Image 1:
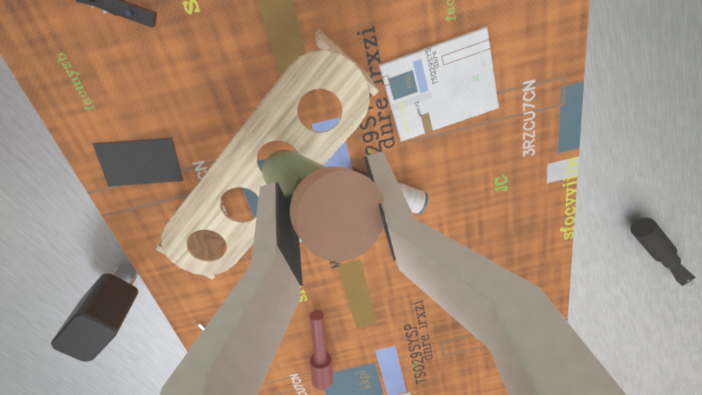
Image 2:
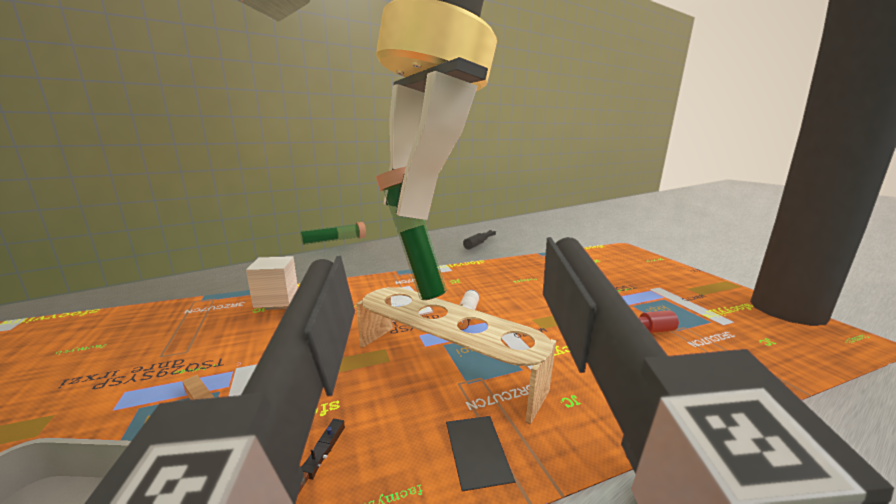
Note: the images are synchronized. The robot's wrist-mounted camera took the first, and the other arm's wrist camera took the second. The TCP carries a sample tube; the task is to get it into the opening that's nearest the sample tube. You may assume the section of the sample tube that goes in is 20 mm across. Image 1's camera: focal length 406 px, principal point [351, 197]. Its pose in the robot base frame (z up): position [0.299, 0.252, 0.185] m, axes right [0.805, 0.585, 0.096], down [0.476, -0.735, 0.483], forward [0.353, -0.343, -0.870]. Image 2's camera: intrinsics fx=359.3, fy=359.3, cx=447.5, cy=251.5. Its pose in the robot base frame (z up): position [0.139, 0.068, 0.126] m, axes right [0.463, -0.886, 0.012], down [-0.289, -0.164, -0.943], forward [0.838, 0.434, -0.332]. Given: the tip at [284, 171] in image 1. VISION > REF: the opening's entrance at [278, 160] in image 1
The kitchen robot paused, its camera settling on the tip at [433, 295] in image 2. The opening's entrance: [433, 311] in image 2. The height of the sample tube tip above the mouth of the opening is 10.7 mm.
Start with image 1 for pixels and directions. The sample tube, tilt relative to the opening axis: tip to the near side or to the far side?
far side

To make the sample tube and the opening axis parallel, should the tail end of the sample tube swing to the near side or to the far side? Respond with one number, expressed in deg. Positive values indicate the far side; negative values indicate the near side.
+19.1
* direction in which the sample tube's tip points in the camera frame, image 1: [-0.33, -0.19, 0.93]
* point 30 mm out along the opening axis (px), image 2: [433, 271]
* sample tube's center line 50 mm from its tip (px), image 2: [410, 226]
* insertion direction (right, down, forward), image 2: [-0.01, 0.94, 0.33]
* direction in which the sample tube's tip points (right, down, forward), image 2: [0.30, 0.95, 0.13]
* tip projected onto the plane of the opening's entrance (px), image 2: [433, 309]
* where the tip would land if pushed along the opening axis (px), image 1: [285, 161]
